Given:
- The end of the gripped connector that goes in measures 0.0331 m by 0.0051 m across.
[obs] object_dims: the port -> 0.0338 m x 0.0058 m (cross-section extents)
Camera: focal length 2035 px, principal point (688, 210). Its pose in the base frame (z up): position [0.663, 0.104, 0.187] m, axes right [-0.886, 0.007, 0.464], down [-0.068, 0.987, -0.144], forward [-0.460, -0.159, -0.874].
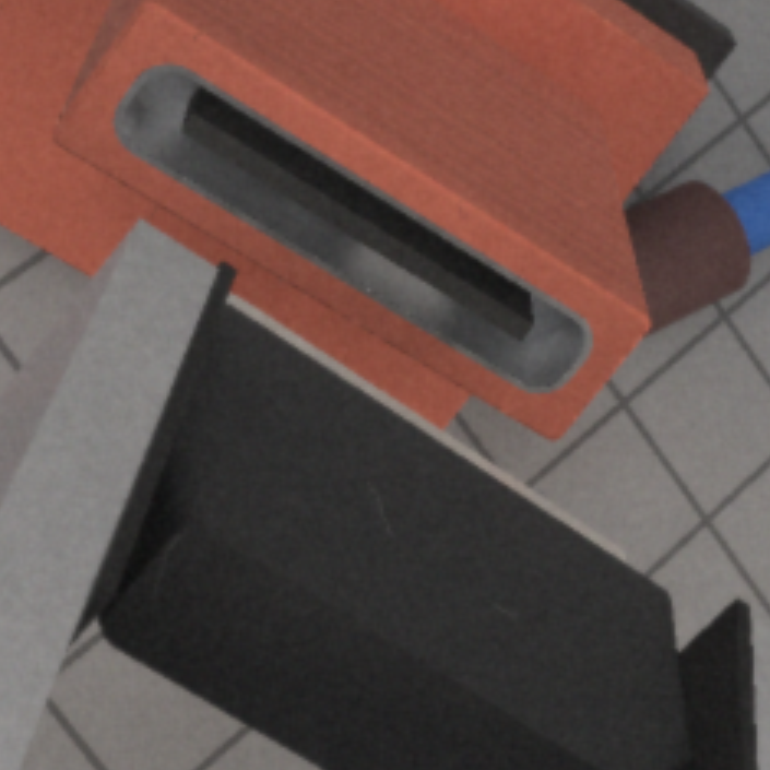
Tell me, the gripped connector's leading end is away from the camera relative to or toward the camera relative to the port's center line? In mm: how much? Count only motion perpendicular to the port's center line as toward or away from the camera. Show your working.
Leading end at (411, 451), port at (362, 236)
Gap along the axis ≈ 6.8 mm
Pushed straight in, it lands at (411, 401)
Its miss has a component of 164.2 px away from the camera
Scale that way ≈ 13.61 px/mm
Offset = 164.2 / 13.61 = 12.1 mm
Final answer: Away, 12.1 mm
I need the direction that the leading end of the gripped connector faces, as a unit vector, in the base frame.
[-0.33, -0.52, -0.78]
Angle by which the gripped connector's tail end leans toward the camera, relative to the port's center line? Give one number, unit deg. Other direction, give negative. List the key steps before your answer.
Leading end at (411, 451)
20 mm back along its center line: (392, 629)
If it were straight, that would be at (411, 632)
The difference has a component of 3.0 px toward the camera
At about 15.21 px/mm, that's 3.0 / 15.21 = 0.2 mm
Its tail end leans asin(0.2 / 20) = 1° that way, so its leading end points away from the camera
Final answer: +1
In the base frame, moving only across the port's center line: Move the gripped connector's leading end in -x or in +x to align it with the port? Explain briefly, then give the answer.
Move right ≈ -3.4 mm, along [-0.94, 0.01, 0.33]
Move away from the camera ≈ -12.1 mm, along [-0.17, 0.85, -0.51]
x: -3.4 × -0.94 + -12.1 × -0.17 = 5.3 mm
Final answer: +x
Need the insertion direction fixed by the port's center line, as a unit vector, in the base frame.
[-0.28, -0.53, -0.80]
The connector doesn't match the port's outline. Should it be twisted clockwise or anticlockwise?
anticlockwise
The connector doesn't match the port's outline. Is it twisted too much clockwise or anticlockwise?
clockwise
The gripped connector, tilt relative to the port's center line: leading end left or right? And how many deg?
Right, 3°
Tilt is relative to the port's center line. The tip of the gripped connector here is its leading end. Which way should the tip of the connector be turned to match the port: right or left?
Left
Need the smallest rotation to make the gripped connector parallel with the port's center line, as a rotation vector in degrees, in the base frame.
[0, -2, 2]
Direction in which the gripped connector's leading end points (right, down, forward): [-0.07, -0.38, 0.92]
